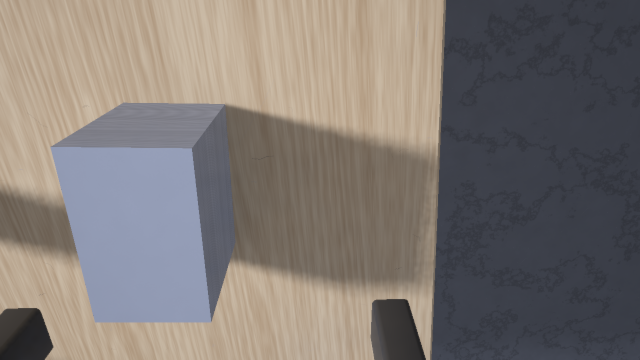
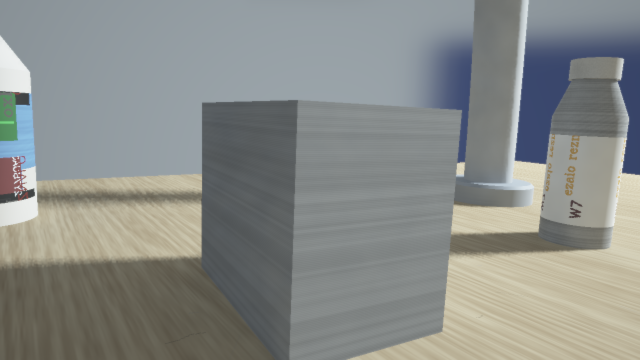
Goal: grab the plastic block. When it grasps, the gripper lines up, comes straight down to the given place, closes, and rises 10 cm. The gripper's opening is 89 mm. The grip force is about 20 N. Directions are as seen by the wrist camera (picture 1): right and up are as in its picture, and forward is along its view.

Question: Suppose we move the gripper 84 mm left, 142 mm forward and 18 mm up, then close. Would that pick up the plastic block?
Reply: No

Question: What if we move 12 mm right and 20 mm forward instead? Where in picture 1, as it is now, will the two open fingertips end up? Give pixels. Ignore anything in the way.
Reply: [125, 306] and [401, 299]

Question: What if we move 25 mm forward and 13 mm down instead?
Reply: [95, 340] and [362, 334]

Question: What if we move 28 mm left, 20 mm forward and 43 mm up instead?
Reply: [1, 174] and [278, 168]
